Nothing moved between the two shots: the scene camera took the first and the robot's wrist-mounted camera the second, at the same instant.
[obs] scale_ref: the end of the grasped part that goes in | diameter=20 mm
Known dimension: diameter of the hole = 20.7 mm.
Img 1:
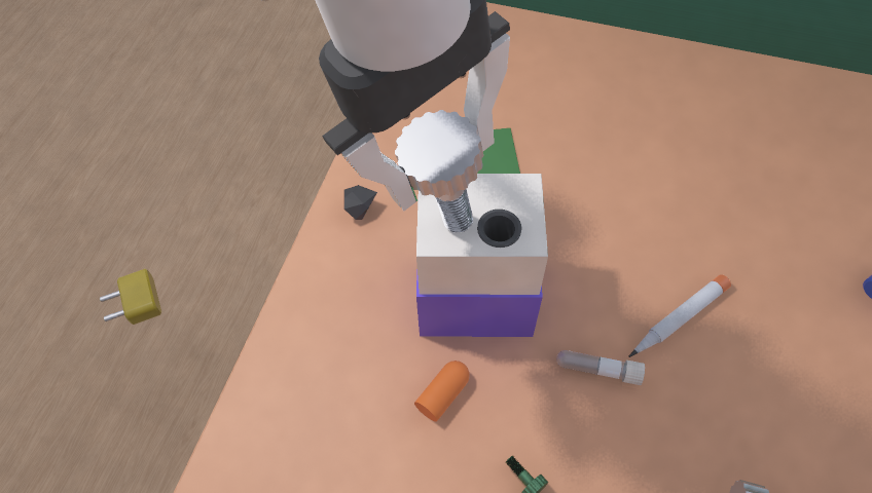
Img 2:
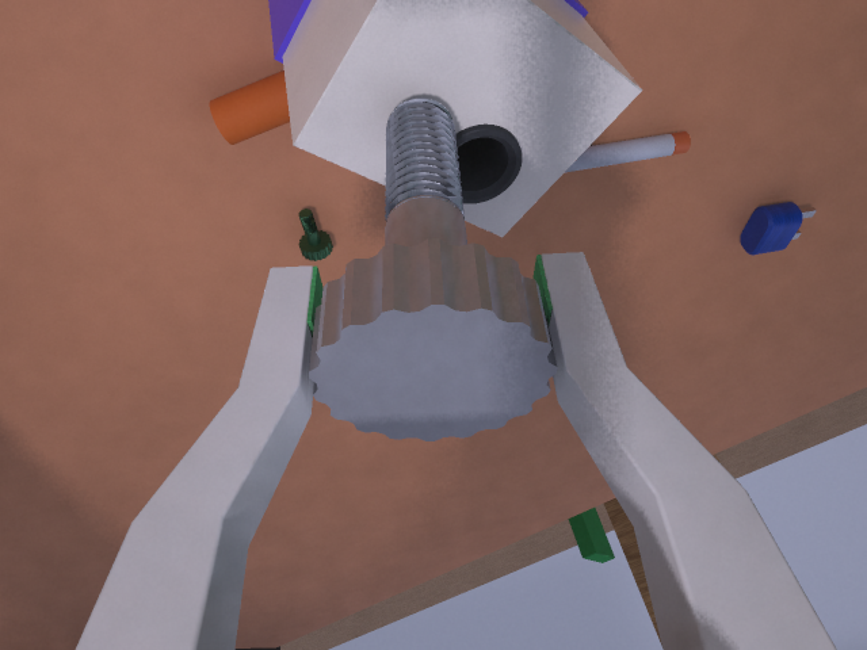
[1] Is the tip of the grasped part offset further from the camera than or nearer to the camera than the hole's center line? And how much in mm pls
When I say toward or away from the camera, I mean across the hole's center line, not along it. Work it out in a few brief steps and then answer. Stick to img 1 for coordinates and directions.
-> Img 1: tip at [458, 220], hole at [499, 226]
Img 2: tip at [420, 127], hole at [479, 169]
Let g be the gap along the axis, d the offset away from img 1's camera, and s the offset to the right in img 1
s ≈ -27.2 mm
In img 1 it looks 1.4 mm out along the axis: 0.55 g + 0.83 d + 0.04 s = 1.4
In img 2 it looks -18.0 mm out along the axis: 0.65 g - 0.35 d + 0.68 s = -18.0
Solving: g = 1.8 mm, d = 1.8 mm
=> 1.8 mm further
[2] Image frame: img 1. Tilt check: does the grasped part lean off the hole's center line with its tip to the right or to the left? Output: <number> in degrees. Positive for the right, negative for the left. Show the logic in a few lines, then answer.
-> Tip at [458, 220]
50 mm back along its center line: [447, 181]
If it were straight, that would be at [459, 174]
The difference has a component of 11.3 px to the left
At about 1.67 px/mm, that's 11.3 / 1.67 = 6.8 mm
Its tail end leans asin(6.8 / 50) = 8° that way, so its tip points to the right
=> 8
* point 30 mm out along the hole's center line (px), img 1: [502, 200]
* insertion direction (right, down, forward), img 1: [0.02, 0.52, 0.85]
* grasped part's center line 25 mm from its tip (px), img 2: [423, 181]
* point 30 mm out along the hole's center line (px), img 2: [506, 231]
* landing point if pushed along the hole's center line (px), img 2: [419, 123]
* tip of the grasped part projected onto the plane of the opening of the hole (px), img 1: [458, 221]
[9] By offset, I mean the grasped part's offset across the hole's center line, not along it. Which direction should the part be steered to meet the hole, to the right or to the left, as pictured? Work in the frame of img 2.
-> It should be steered to the right.
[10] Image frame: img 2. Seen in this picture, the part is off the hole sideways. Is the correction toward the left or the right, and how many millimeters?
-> Toward the right, 11.9 mm
